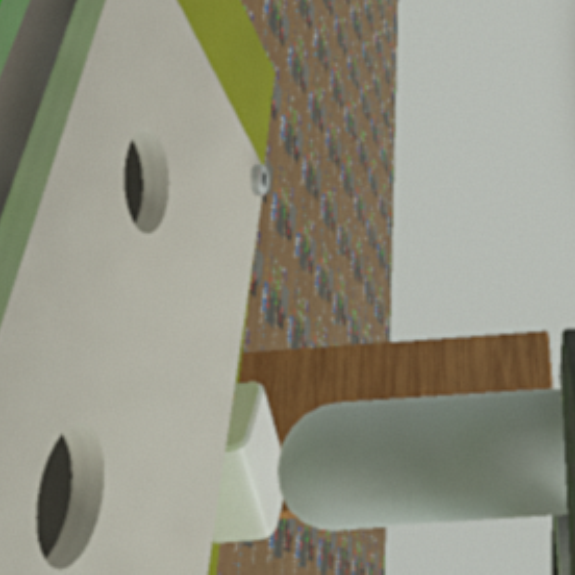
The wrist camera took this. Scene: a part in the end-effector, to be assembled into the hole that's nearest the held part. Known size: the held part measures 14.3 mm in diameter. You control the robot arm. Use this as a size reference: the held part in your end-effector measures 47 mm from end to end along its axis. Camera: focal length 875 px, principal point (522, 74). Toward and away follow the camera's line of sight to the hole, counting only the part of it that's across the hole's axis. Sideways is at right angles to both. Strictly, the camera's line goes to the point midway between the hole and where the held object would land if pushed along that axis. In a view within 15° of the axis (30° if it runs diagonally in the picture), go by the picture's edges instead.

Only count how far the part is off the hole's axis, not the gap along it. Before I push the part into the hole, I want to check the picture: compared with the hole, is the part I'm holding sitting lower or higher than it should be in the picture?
higher

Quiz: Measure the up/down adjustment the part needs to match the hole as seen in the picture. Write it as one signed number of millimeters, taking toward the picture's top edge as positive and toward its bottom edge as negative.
-1.1 mm
